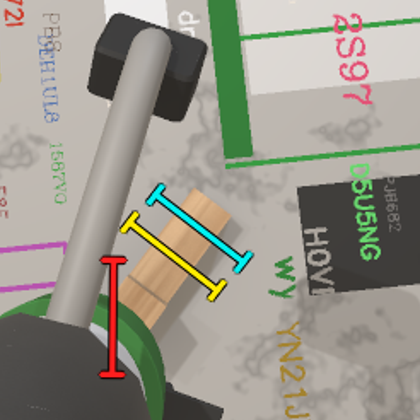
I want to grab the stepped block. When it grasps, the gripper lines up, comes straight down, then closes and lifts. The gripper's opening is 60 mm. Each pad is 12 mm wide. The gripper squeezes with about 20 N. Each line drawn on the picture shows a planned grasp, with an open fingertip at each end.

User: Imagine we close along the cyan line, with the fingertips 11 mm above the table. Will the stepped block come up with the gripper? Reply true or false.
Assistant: true
